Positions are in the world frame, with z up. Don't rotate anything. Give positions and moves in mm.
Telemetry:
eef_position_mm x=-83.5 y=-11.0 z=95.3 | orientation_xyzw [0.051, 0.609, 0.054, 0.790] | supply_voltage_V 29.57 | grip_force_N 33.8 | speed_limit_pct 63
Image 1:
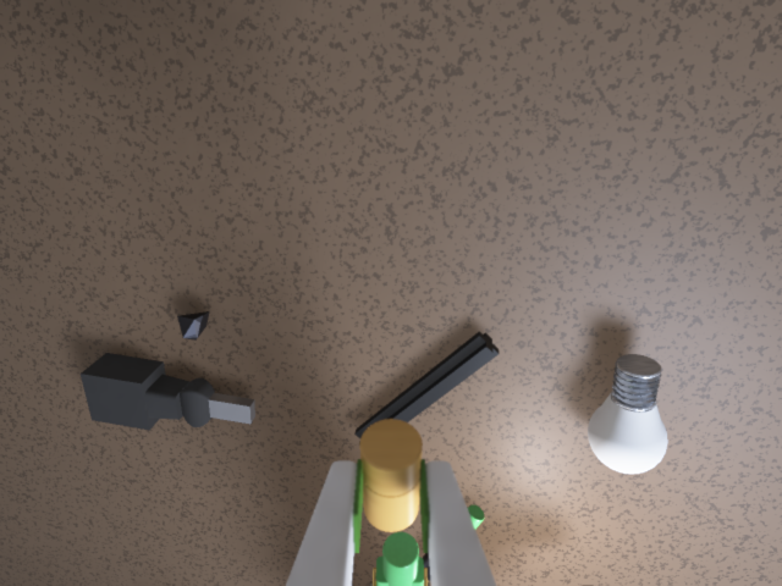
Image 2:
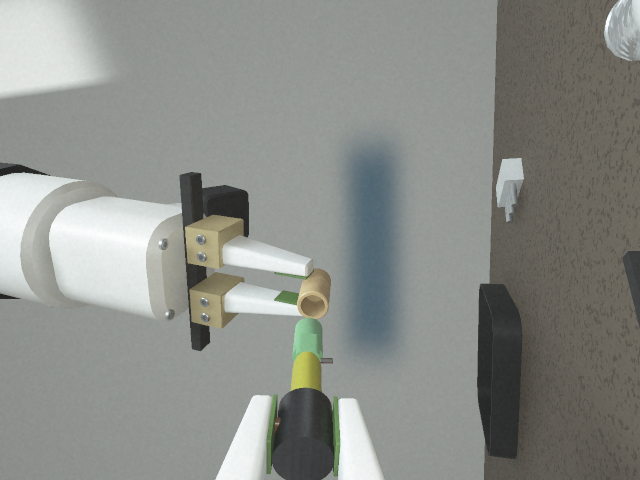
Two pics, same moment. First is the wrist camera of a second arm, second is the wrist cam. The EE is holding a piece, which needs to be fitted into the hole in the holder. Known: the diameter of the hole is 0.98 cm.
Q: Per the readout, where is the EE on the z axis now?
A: 95.3 mm
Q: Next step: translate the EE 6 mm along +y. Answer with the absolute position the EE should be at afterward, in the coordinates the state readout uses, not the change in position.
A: x=-83.5 y=-5.0 z=95.3
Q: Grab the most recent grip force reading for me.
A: 33.8 N
